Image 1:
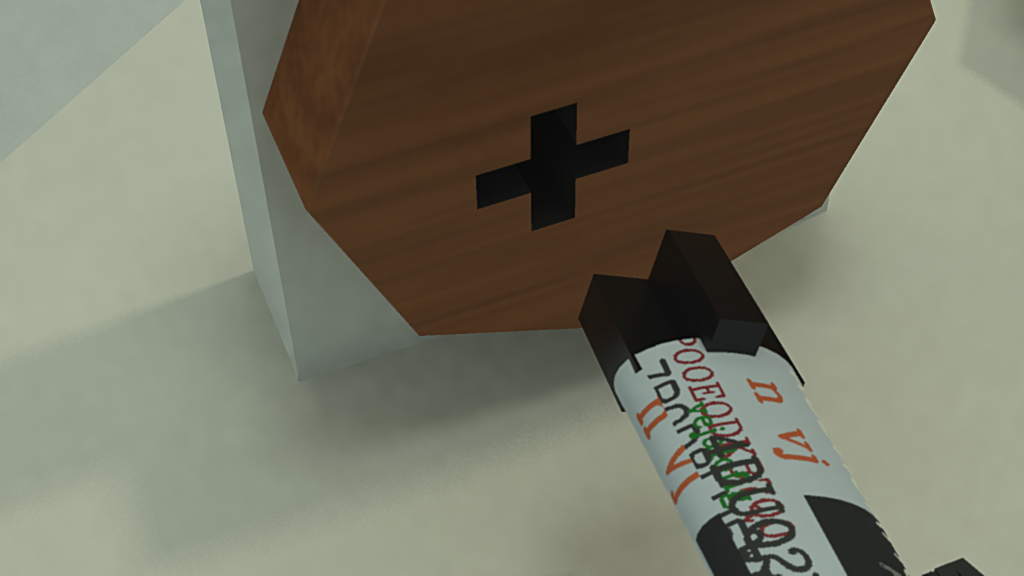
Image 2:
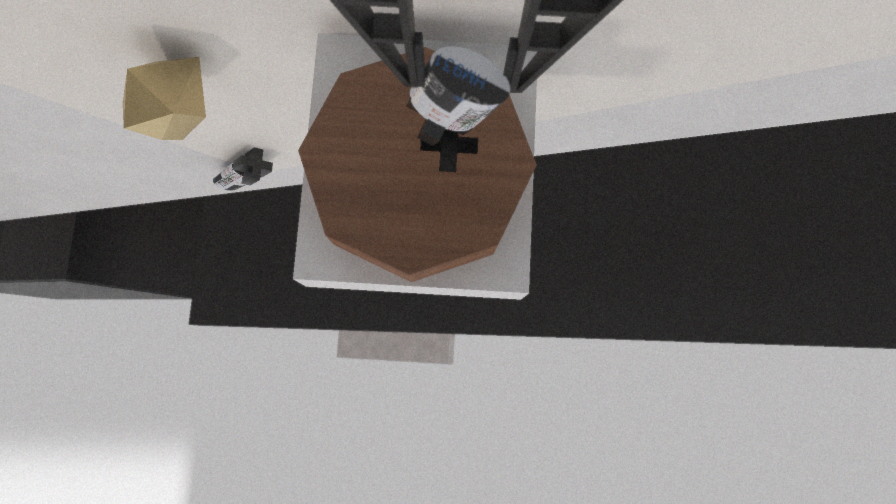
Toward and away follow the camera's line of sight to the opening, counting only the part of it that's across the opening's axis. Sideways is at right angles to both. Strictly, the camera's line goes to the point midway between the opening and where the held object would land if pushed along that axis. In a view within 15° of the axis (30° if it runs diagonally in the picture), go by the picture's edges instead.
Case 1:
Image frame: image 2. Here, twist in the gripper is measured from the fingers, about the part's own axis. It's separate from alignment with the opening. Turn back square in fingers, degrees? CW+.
-22°
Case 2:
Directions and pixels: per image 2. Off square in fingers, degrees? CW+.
+22°
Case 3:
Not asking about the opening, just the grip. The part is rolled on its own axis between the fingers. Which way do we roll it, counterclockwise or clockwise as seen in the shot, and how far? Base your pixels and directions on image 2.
Counterclockwise, 22°
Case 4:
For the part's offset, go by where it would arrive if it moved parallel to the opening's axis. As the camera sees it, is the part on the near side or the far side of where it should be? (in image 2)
the far side
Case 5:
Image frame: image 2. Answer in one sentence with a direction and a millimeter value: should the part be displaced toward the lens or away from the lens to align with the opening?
It should be displaced 2.2 mm toward the lens.
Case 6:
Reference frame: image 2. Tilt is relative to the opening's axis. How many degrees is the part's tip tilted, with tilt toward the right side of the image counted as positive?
-7°
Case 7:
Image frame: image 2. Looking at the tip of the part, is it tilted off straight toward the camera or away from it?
Away
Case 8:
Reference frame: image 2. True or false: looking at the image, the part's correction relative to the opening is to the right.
True
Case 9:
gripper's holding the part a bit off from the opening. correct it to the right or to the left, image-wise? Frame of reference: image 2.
to the right
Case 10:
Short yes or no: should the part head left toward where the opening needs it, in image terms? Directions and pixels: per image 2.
No
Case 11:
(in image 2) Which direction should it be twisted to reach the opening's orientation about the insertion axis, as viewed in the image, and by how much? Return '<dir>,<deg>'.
counterclockwise,21
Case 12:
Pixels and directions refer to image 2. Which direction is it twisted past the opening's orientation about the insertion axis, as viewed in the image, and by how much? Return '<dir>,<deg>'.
clockwise,21
